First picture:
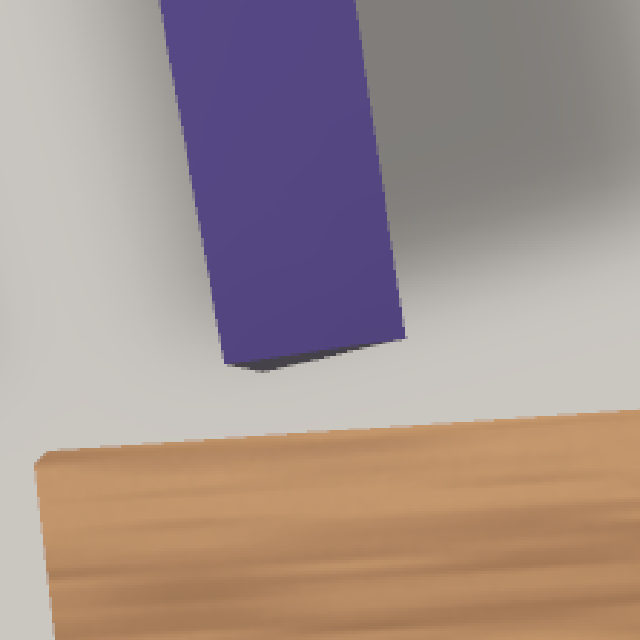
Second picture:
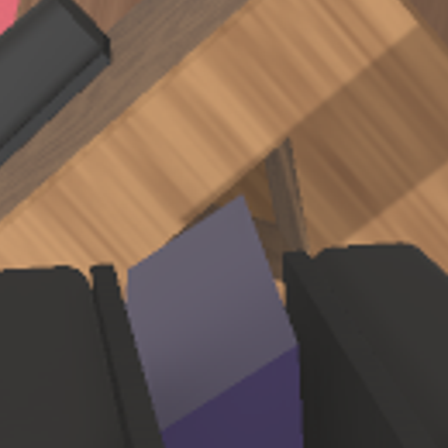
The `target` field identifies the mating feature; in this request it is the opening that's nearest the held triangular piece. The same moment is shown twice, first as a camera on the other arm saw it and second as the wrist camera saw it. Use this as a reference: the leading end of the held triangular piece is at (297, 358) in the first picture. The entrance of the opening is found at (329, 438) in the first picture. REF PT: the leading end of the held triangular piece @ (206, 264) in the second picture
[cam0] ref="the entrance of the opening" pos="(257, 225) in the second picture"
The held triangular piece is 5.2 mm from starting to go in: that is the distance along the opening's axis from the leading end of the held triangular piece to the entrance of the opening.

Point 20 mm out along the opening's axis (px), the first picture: (309, 137)
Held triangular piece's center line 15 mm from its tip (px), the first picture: (258, 120)
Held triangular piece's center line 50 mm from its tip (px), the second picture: (226, 386)
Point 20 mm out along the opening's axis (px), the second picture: (284, 275)
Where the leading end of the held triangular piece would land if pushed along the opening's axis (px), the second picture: (201, 251)
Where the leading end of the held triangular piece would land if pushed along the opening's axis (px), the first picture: (303, 438)
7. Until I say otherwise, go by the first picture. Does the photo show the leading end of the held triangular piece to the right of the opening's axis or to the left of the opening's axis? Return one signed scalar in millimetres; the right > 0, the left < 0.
-1.8
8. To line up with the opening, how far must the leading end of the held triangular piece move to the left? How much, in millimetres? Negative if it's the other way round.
-1.8
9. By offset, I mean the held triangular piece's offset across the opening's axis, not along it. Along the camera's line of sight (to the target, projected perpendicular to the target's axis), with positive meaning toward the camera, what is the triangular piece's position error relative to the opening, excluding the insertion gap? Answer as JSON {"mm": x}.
{"mm": 5.6}
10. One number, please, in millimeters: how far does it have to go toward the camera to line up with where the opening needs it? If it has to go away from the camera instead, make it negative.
-5.6 mm
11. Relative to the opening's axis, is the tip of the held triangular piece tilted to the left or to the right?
Right
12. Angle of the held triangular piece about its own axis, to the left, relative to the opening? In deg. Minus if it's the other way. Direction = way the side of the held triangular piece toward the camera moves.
8
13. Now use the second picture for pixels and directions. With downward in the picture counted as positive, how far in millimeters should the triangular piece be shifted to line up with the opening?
-2.6 mm
